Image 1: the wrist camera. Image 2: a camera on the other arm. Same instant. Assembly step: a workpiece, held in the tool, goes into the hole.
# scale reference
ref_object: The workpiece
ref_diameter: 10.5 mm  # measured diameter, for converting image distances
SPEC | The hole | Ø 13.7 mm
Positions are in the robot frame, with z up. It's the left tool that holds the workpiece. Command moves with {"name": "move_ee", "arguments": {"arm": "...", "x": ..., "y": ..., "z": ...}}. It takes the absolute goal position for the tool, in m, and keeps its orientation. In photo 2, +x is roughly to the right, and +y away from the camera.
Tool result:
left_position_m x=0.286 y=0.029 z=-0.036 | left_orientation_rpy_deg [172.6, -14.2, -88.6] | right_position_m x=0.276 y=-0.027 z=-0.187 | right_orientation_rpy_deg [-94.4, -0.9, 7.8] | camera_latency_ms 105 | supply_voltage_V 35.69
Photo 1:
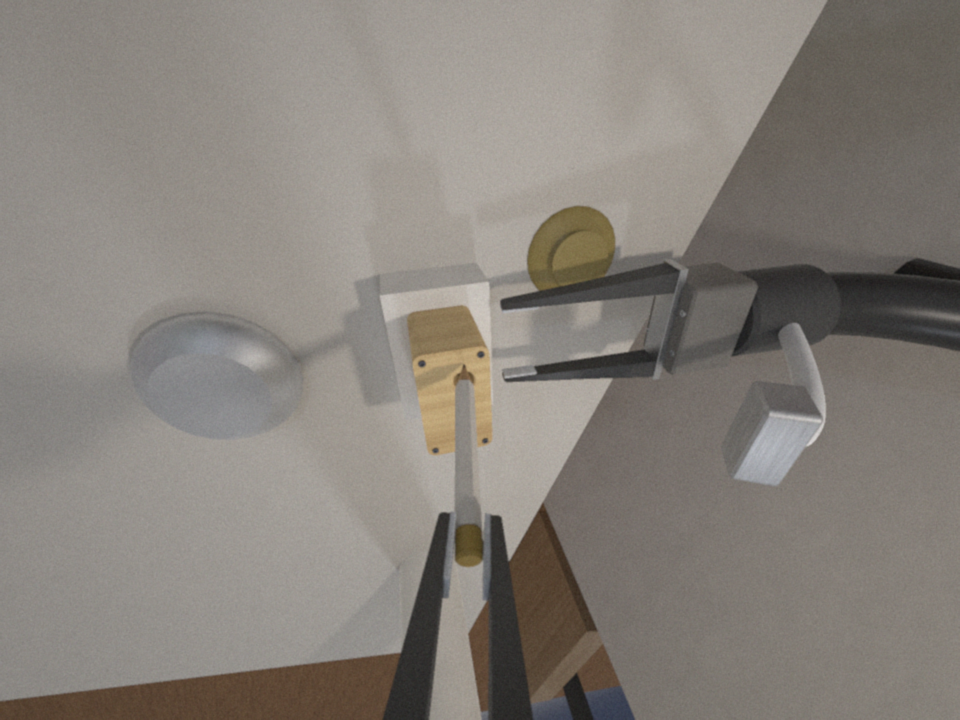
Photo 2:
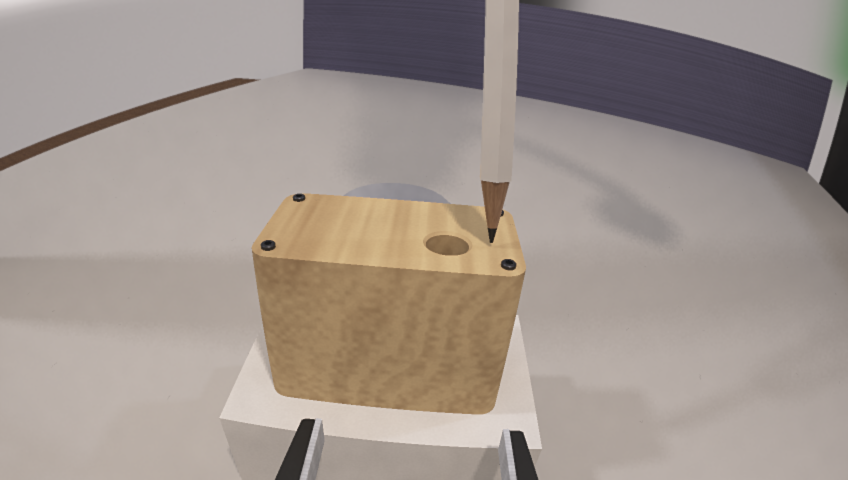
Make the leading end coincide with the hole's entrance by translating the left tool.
{"name": "move_ee", "arguments": {"arm": "left", "x": 0.272, "y": 0.028, "z": -0.038}}
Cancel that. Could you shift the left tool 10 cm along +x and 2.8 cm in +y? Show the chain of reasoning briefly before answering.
Now at x=0.286 y=0.029 z=-0.036
Move by x=0.100 y=0.028 z=0.000
x: 0.286 + 0.100 = 0.386
y: 0.029 + 0.028 = 0.057
z: -0.036 + 0.000 = -0.036
Final answer: {"name": "move_ee", "arguments": {"arm": "left", "x": 0.386, "y": 0.057, "z": -0.036}}
